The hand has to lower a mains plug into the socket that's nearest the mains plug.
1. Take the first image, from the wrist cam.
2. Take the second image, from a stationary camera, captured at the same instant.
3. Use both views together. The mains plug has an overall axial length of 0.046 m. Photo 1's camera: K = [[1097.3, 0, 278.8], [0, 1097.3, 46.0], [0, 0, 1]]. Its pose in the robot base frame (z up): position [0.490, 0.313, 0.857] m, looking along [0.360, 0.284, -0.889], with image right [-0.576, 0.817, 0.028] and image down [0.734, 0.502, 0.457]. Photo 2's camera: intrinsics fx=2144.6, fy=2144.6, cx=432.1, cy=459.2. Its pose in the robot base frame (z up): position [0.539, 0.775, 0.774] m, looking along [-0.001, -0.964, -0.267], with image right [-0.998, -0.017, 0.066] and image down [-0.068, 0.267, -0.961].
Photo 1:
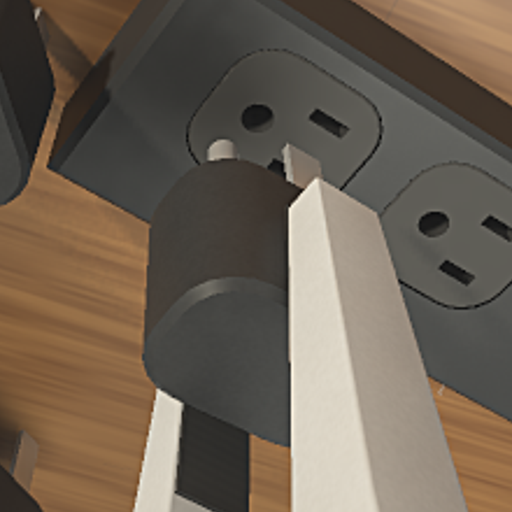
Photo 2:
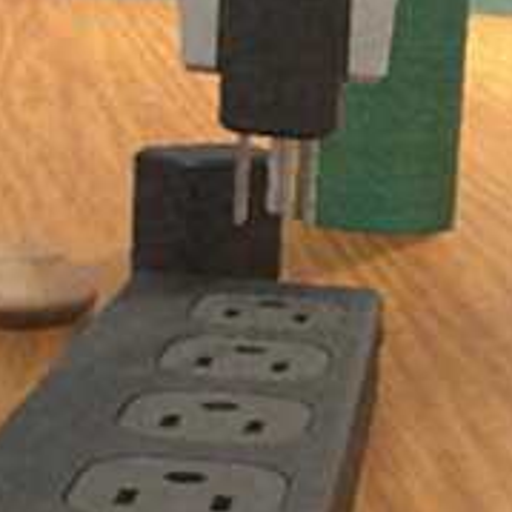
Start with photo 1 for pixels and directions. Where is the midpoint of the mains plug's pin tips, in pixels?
(252, 167)
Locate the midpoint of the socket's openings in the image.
(284, 134)
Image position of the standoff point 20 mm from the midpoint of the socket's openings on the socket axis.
(288, 200)
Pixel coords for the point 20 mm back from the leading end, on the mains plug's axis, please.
(259, 244)
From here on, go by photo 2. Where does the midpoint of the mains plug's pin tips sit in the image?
(276, 219)
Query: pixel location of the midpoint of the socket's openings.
(269, 310)
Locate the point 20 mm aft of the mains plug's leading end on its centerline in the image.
(281, 114)
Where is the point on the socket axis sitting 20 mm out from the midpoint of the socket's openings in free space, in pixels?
(273, 205)
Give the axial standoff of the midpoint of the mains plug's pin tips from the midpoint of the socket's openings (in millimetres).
16.3 mm
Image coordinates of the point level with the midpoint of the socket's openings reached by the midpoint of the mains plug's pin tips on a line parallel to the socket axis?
(272, 303)
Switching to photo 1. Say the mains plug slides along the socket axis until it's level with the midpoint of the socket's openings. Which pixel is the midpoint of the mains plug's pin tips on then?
(252, 115)
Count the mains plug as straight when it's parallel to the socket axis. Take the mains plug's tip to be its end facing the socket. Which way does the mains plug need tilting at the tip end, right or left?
Right
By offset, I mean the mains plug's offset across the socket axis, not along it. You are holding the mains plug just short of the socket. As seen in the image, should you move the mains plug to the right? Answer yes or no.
Yes
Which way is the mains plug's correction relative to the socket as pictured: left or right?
Right
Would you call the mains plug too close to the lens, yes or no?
Yes
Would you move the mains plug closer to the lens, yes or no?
No
